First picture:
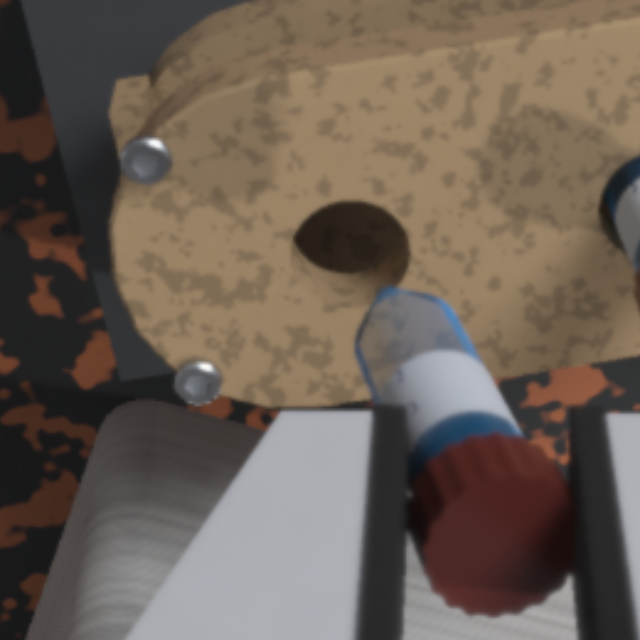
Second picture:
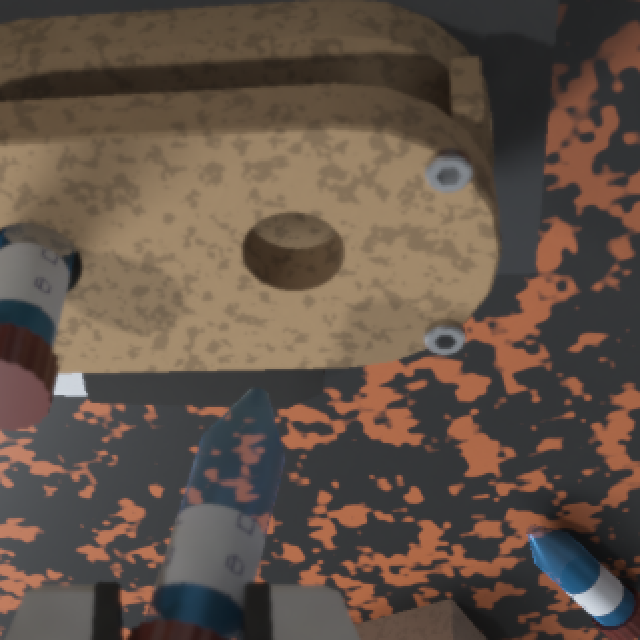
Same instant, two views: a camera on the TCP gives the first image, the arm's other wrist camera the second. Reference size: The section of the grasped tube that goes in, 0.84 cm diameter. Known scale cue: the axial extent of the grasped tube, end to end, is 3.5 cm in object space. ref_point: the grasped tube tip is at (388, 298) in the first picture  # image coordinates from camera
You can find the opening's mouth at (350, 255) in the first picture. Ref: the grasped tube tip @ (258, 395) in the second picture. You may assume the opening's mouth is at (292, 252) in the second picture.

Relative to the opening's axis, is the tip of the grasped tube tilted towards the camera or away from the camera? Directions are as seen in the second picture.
towards
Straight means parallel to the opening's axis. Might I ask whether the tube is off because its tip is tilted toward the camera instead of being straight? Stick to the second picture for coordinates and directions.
Yes
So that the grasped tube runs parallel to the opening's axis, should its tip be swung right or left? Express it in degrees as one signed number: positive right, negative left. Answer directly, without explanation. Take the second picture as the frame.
-8
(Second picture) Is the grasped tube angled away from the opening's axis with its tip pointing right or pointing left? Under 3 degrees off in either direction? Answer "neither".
right
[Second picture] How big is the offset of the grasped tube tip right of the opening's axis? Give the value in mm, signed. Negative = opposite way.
-2
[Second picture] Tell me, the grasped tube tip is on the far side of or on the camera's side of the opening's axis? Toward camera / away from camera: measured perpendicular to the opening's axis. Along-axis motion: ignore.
far side
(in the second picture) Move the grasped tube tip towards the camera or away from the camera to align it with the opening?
towards
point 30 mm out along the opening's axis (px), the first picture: (367, 435)
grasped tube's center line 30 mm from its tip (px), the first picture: (483, 500)
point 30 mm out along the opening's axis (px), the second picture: (277, 471)
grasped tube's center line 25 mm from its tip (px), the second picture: (200, 602)
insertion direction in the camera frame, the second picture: [0.10, -0.76, 0.64]
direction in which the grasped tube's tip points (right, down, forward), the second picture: [0.24, -0.76, 0.60]
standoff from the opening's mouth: 17 mm
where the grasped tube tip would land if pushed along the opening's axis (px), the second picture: (267, 281)
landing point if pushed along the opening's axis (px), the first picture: (376, 210)
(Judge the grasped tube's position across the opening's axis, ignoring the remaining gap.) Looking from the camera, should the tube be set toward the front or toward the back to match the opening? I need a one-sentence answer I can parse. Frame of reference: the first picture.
It should be set toward the back.
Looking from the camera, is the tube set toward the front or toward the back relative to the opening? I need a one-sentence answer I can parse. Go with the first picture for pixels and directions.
It is set toward the front.
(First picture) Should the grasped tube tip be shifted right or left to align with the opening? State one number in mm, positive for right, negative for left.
-3
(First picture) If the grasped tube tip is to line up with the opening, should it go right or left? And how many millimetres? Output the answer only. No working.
left, 3 mm
